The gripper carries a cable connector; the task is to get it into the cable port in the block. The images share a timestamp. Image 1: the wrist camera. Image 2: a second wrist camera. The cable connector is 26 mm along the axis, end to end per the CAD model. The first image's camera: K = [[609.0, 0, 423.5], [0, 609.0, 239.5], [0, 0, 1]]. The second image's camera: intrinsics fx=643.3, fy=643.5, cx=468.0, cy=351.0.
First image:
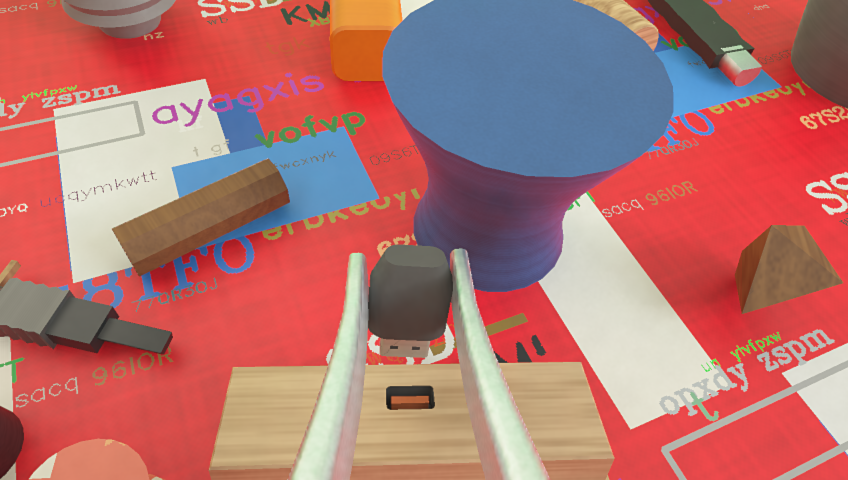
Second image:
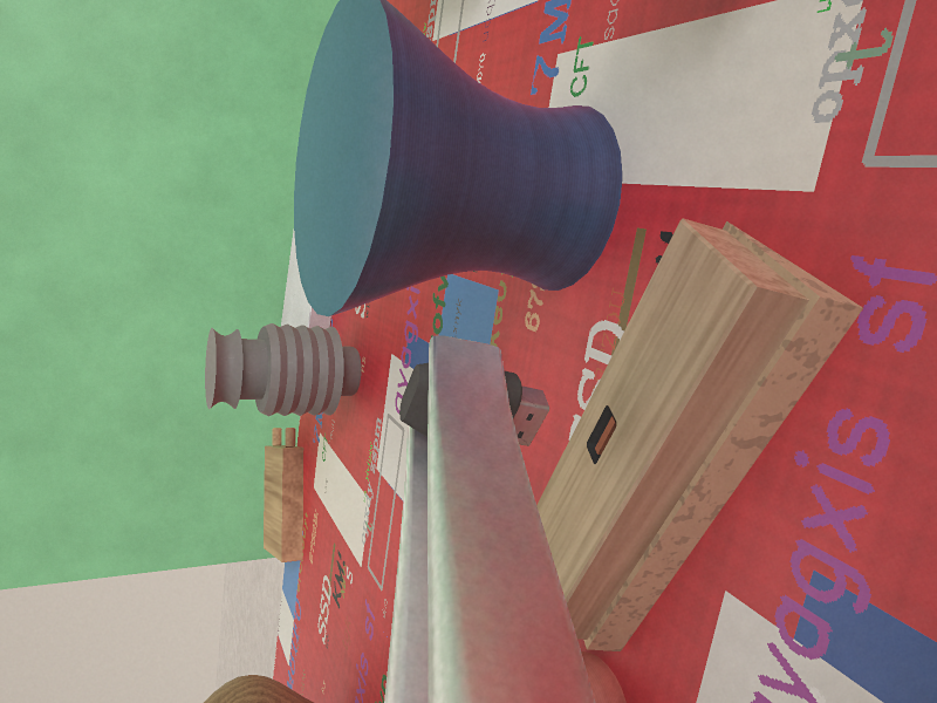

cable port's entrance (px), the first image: [410, 397]
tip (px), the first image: [403, 346]
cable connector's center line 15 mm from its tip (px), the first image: [410, 296]
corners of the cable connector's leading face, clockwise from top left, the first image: [379, 335], [426, 337], [428, 358], [379, 356]
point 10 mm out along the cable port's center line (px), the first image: [412, 367]
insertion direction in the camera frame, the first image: [-0.05, 0.79, 0.61]
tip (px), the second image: [536, 418]
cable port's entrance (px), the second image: [601, 434]
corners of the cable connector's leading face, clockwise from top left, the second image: [543, 388], [551, 408], [529, 448], [522, 427]
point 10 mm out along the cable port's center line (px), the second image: [553, 426]
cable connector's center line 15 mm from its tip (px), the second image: [464, 404]
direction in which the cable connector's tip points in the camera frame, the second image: [0.92, 0.21, 0.32]
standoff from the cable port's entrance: 0.012 m
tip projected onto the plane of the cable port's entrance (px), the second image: [591, 428]
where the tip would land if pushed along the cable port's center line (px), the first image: [401, 383]
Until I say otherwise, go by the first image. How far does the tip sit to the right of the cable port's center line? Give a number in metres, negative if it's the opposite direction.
-0.002
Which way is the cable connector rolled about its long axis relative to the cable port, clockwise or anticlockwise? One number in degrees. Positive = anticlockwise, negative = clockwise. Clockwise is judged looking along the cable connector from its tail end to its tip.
-2
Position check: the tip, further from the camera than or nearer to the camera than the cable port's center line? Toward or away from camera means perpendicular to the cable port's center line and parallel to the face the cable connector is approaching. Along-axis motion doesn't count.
further
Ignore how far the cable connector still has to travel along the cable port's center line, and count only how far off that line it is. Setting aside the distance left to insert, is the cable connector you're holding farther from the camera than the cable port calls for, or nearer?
Farther
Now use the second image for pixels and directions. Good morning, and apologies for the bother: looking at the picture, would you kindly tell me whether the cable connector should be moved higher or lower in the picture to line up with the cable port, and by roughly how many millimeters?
Lower, by 1 mm
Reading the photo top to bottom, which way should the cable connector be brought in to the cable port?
Toward the bottom
